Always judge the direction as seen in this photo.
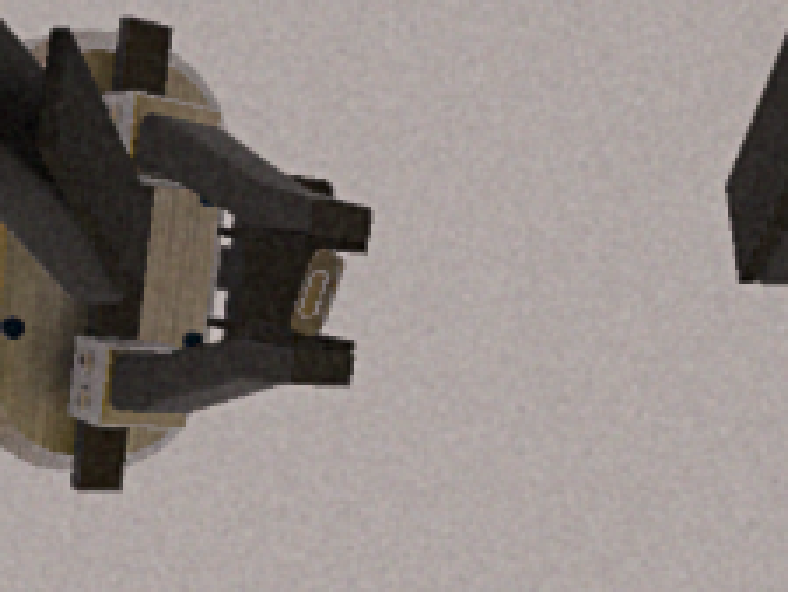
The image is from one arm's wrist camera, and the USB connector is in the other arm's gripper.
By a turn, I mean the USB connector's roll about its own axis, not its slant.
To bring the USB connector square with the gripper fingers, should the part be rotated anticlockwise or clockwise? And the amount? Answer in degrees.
Anticlockwise, 11 deg
